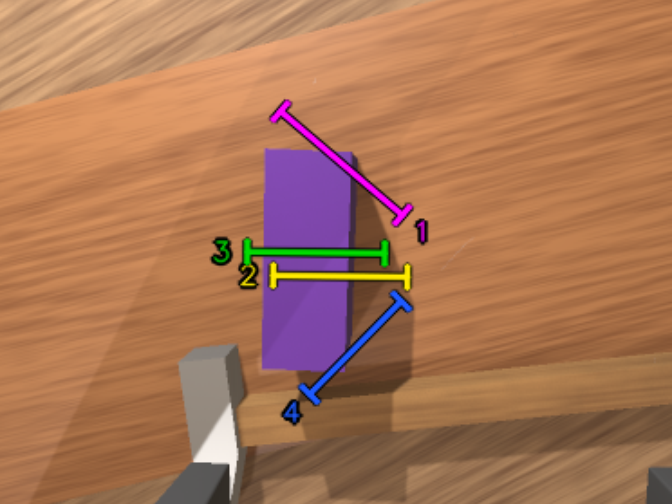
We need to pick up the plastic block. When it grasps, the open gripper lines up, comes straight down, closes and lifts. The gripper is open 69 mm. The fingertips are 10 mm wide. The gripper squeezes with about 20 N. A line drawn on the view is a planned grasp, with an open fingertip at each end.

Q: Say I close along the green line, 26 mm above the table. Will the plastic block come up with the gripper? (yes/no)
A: yes
